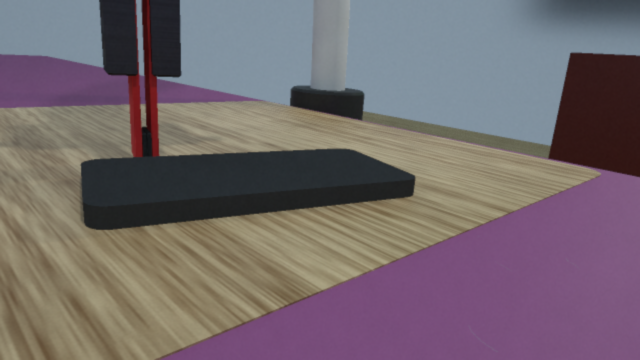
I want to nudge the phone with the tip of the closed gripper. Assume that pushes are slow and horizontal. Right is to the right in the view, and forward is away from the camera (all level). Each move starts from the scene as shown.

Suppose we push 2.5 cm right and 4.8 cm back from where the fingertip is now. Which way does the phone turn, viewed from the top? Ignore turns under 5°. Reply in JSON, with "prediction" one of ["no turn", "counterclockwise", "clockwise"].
{"prediction": "counterclockwise"}

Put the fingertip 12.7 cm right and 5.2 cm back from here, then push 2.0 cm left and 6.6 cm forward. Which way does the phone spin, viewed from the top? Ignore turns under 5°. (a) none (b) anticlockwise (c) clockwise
b

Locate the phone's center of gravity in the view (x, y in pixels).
[254, 178]

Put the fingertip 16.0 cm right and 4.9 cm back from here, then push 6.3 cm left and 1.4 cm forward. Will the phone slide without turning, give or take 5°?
No.

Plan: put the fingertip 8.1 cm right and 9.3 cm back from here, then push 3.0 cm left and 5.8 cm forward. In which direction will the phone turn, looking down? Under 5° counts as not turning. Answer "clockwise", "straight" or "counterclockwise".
clockwise

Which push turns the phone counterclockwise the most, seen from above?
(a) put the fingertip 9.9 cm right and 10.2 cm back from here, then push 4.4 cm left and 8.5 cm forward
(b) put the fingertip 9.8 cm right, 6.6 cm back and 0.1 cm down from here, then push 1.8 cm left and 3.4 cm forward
(b)
